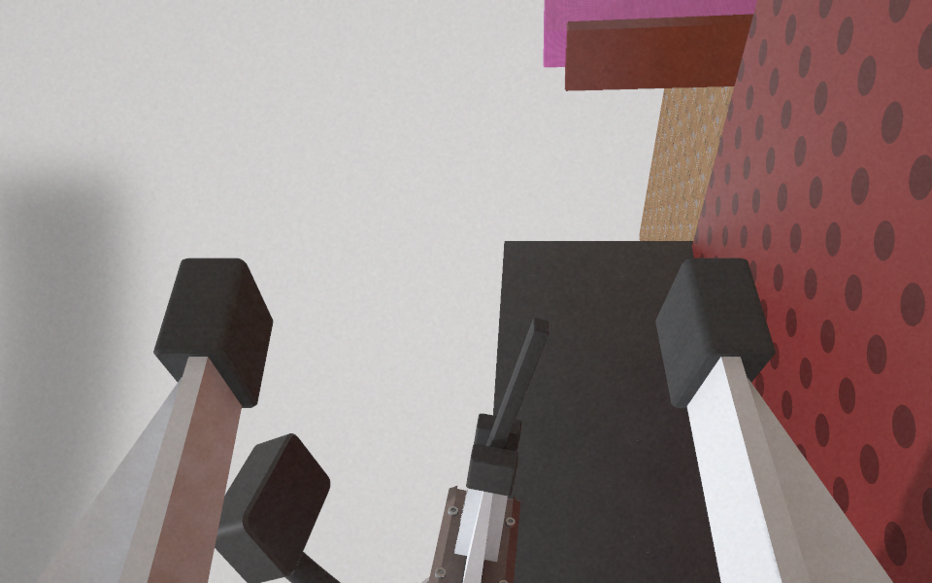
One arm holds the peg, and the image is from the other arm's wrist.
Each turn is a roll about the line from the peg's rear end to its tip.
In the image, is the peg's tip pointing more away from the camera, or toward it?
Toward
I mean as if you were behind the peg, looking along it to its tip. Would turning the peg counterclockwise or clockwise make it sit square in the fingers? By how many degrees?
4° counterclockwise
